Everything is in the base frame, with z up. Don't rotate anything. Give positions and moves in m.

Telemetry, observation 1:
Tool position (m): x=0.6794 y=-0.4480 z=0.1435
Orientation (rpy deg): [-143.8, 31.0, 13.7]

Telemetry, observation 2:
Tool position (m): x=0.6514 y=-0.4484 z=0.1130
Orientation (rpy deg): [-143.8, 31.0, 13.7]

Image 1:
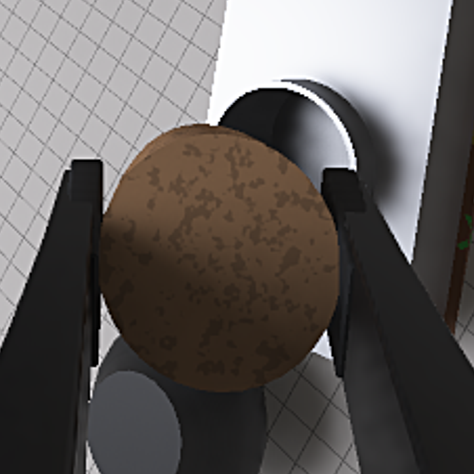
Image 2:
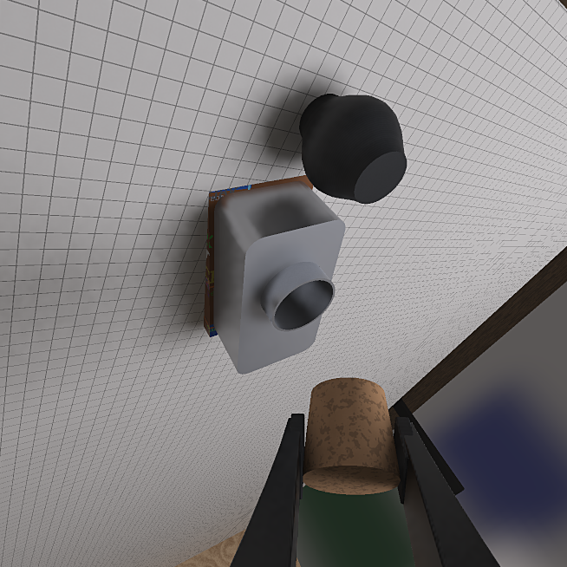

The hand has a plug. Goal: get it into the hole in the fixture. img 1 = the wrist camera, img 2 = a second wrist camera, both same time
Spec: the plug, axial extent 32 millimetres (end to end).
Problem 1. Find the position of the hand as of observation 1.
x=0.6794 y=-0.4480 z=0.1435
